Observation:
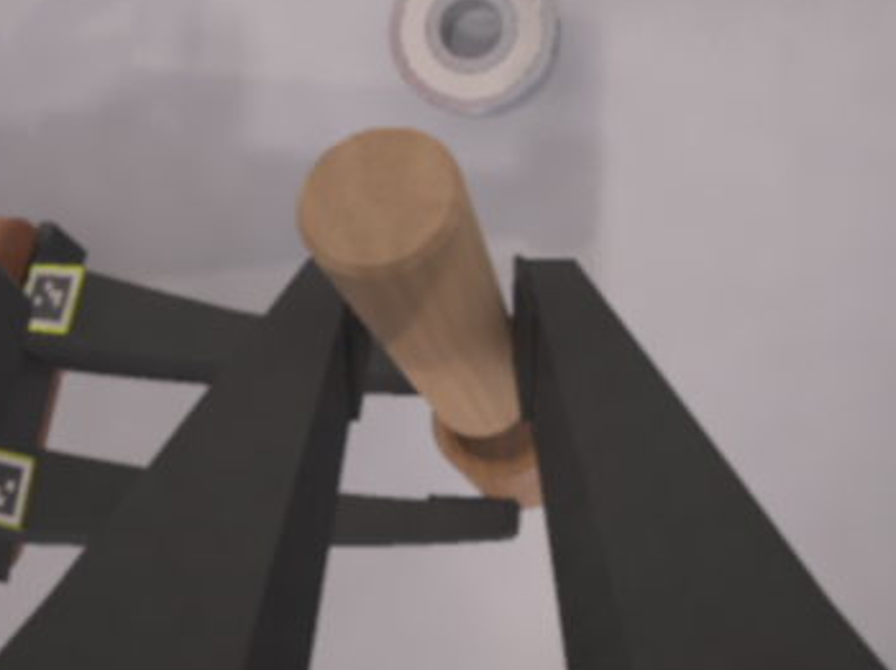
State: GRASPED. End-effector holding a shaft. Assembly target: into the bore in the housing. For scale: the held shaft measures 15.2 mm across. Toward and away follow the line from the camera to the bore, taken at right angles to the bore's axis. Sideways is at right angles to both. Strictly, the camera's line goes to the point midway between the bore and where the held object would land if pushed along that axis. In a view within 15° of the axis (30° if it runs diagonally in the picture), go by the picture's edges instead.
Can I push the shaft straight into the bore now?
Yes. It's lined up and straight, so guide it straight in.
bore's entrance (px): (496, 415)
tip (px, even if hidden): (481, 388)
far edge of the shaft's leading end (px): (461, 352)
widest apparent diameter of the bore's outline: 93 px
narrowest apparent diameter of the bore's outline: 87 px
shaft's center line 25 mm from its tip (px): (451, 333)
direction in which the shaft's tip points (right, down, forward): [0.22, 0.56, 0.80]
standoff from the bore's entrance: 16 mm
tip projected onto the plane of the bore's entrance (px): (496, 415)
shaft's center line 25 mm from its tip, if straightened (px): (450, 333)
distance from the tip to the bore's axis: 0 mm
